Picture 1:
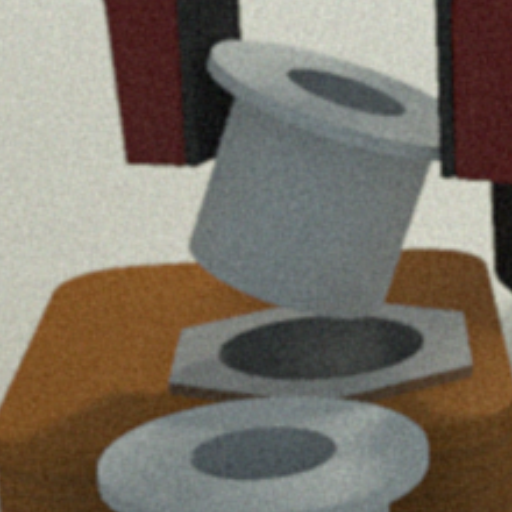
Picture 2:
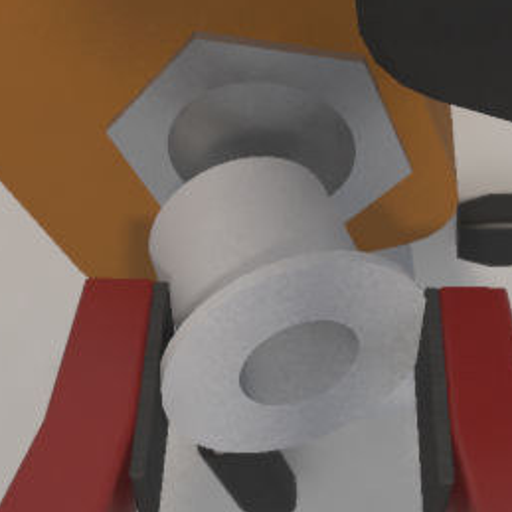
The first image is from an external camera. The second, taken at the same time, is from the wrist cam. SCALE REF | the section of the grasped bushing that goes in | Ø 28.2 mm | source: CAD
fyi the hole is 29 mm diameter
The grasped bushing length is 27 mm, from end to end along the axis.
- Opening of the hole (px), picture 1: (321, 346)
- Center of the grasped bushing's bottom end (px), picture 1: (286, 273)
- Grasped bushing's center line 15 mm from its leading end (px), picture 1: (319, 173)
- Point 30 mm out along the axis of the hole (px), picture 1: (307, 138)
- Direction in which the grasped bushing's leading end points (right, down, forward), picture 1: [-0.31, 0.92, 0.22]
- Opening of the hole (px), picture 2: (261, 152)
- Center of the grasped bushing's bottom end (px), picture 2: (240, 230)
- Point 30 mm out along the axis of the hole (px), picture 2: (250, 311)
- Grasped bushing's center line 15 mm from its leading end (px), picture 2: (271, 300)
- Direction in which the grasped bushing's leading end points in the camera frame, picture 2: [-0.34, -0.69, 0.64]
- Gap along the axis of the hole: 11.9 mm
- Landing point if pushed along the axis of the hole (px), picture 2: (245, 172)
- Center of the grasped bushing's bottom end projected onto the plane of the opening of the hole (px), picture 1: (291, 355)
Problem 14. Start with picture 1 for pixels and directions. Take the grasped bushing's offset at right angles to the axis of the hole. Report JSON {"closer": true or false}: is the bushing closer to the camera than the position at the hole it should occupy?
{"closer": true}
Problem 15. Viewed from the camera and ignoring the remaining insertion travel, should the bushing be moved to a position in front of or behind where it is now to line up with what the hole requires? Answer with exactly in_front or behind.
behind
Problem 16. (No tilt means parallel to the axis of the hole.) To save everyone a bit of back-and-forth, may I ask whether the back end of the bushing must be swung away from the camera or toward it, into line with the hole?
Away
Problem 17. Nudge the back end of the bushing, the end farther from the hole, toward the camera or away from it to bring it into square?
Away from it
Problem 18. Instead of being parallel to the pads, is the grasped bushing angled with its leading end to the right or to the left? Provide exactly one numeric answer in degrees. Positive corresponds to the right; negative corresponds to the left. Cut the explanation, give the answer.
-20
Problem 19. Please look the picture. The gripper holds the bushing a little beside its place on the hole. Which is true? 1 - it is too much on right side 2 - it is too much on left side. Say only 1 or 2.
2
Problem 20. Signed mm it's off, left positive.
4.3 mm
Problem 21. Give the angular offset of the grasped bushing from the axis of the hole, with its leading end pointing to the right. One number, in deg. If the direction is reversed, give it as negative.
-21
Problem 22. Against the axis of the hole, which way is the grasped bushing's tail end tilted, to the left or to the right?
Right
